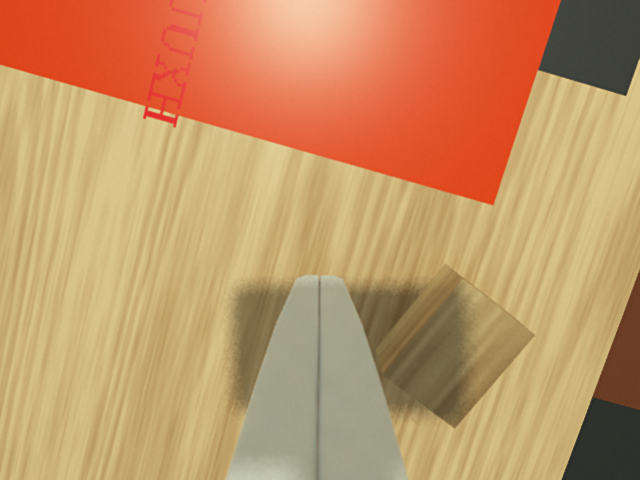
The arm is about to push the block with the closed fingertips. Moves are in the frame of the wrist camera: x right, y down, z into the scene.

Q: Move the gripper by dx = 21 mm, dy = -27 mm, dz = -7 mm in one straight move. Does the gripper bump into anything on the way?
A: No

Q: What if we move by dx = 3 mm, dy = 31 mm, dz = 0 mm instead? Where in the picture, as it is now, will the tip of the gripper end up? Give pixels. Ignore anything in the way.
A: (333, 412)

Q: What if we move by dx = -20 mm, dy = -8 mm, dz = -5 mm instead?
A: (230, 247)

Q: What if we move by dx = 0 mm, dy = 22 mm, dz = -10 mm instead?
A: (319, 384)
